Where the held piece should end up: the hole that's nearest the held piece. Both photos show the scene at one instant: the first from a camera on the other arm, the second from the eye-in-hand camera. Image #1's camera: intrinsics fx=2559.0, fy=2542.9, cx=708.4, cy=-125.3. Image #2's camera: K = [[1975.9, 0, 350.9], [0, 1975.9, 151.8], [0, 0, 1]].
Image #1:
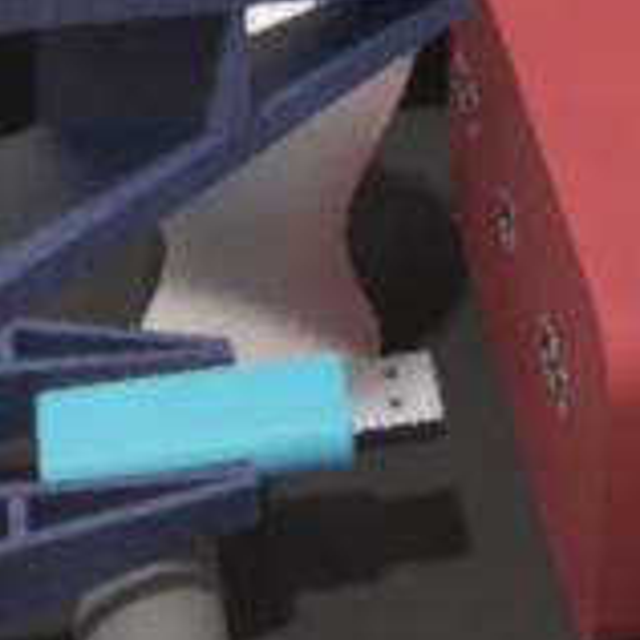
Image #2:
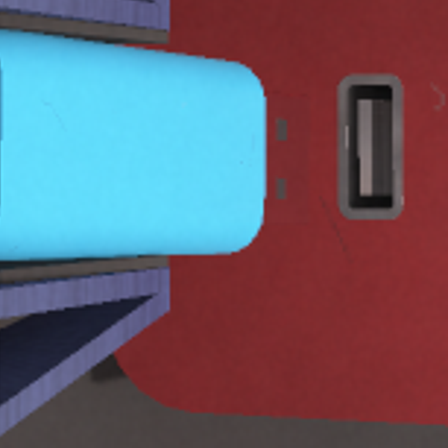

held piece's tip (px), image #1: (437, 394)
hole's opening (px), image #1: (552, 364)
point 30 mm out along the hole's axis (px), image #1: (327, 396)
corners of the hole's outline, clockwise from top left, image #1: (543, 318), (564, 383), (562, 410), (541, 345)
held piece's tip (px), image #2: (289, 160)
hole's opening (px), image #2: (370, 147)
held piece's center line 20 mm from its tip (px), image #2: (177, 154)
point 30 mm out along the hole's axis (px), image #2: (228, 146)
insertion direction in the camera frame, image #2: [0.42, 0.00, 0.91]
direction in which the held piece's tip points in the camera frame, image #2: [0.44, 0.03, 0.90]
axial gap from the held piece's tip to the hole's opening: 15.8 mm
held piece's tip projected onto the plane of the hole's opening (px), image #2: (359, 160)
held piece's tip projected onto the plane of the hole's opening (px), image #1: (554, 377)

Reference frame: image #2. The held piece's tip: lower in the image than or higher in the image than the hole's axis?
lower

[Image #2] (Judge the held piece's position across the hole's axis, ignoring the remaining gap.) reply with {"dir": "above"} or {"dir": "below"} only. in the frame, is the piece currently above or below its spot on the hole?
{"dir": "below"}

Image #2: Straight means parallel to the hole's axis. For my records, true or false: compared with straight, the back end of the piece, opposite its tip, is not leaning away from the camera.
False
